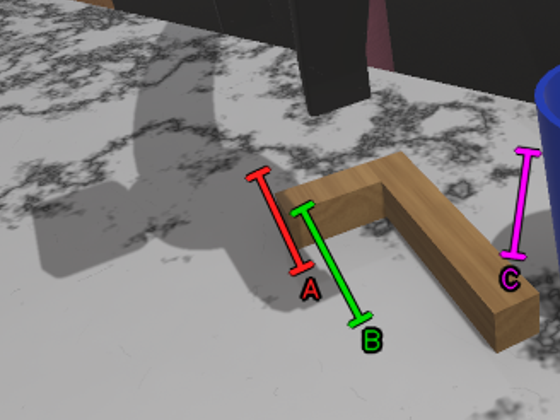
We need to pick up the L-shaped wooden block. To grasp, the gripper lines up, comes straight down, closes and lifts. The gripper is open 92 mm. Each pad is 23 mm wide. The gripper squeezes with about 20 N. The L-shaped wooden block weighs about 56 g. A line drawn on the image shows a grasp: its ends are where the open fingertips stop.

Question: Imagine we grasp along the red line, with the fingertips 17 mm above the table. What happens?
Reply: It's held firmly, and lifts cleanly.
